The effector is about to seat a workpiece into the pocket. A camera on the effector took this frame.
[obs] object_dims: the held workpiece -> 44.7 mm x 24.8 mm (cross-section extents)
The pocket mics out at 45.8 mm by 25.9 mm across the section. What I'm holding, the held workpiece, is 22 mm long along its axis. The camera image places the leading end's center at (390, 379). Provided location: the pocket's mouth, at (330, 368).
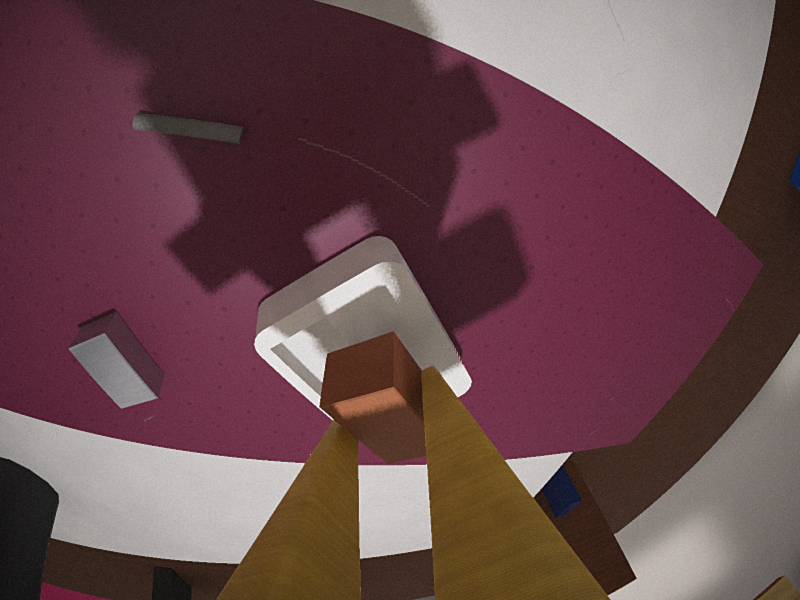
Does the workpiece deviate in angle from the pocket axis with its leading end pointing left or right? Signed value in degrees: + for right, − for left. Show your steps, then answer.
Leading end at (390, 379)
20 mm back along its center line: (390, 427)
If it were straight, that would be at (403, 422)
The difference has a component of 13.3 px left
At about 3.07 px/mm, that's 13.3 / 3.07 = 4.3 mm
Its tail end leans asin(4.3 / 20) = 12° that way, so its leading end points right
Answer: 12
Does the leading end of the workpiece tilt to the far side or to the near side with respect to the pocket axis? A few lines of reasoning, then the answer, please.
If it were straight, the workpiece would be seen about 48° from end-on
It's seen about 53° from end-on
Its tail end leans 53 - 48 = 5° to the far side, so its leading end points to the near side
Answer: Near side
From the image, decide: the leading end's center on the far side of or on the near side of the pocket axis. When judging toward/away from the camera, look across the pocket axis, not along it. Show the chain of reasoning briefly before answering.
Leading end at (390, 379), pocket at (330, 368)
Gap along the axis ≈ 19.0 mm
Pushed straight in, it lands at (380, 344)
Its miss has a component of 13.8 px to the near side
Scale that way ≈ 1.8 px/mm
Offset = 13.8 / 1.8 = 7.7 mm
Answer: Near side
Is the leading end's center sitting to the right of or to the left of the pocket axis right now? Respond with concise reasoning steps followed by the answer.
Leading end at (390, 379), pocket at (330, 368)
Gap along the axis ≈ 19.0 mm
Pushed straight in, it lands at (380, 344)
Its miss has a component of 54.2 px right
Scale that way ≈ 2.49 px/mm
Offset = 54.2 / 2.49 = 21.8 mm
Answer: Right
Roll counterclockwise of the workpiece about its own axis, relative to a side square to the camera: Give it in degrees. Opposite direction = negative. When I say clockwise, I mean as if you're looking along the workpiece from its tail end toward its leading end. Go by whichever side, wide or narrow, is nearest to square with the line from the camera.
27
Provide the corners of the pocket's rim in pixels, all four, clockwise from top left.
(269, 348), (325, 317), (383, 384), (334, 409)
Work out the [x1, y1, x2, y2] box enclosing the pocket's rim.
[269, 317, 383, 409]
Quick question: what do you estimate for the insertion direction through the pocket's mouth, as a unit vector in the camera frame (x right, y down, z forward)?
[-0.22, -0.57, 0.79]
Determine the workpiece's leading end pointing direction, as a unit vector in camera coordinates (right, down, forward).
[-0.01, -0.66, 0.75]
